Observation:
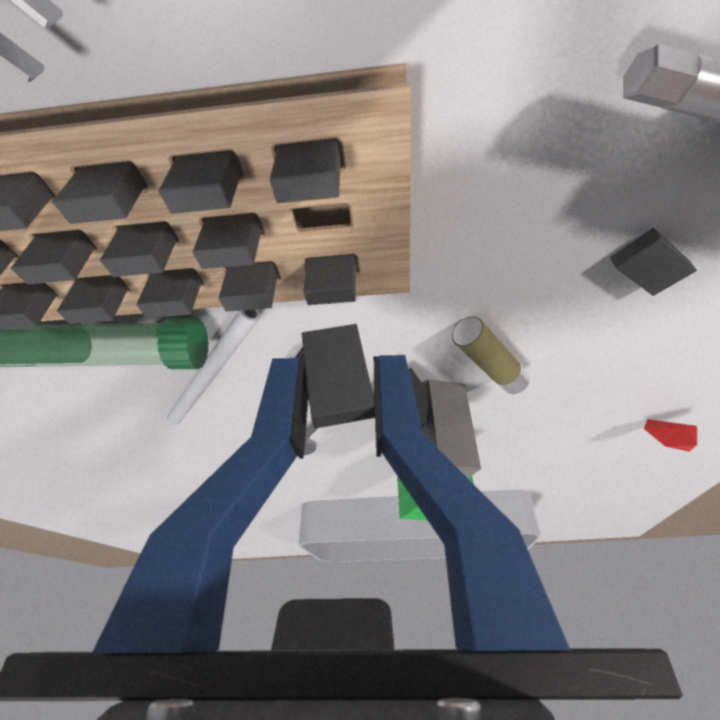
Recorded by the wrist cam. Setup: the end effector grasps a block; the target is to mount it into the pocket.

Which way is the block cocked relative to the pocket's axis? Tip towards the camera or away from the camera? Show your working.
Tip at (330, 334)
20 mm back along its center line: (341, 397)
If it were straight, that would be at (326, 399)
The difference has a component of 1.5 px towards the camera
At about 2.14 px/mm, that's 1.5 / 2.14 = 0.7 mm
Its back end leans asin(0.7 / 20) = 2° that way, so its tip points away from the camera
Final answer: away
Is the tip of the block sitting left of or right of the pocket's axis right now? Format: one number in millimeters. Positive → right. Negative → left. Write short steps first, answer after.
Tip at (330, 334), pocket at (321, 219)
Gap along the axis ≈ 29.2 mm
Pushed straight in, it lands at (333, 261)
Its miss has a component of 14.8 px right
Scale that way ≈ 3.41 px/mm
Offset = 14.8 / 3.41 = 4.3 mm
Final answer: +4.3
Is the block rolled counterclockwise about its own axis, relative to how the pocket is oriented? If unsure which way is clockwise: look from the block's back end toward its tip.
no
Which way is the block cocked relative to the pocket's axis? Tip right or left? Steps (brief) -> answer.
Tip at (330, 334)
20 mm back along its center line: (341, 397)
If it were straight, that would be at (326, 399)
The difference has a component of 14.0 px right
At about 4.23 px/mm, that's 14.0 / 4.23 = 3.3 mm
Its back end leans asin(3.3 / 20) = 9° that way, so its tip points left
Final answer: left
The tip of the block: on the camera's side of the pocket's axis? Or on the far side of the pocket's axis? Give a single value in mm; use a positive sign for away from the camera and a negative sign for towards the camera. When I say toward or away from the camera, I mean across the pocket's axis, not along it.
+14.6
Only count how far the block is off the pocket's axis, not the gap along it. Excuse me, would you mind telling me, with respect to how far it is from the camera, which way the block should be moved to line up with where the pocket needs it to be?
Nearer the camera
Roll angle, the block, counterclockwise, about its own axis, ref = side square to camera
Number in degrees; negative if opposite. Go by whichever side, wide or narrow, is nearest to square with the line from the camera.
-1
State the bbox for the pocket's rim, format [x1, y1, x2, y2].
[290, 204, 352, 233]
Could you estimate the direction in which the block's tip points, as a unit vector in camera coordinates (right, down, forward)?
[-0.17, -0.79, 0.59]
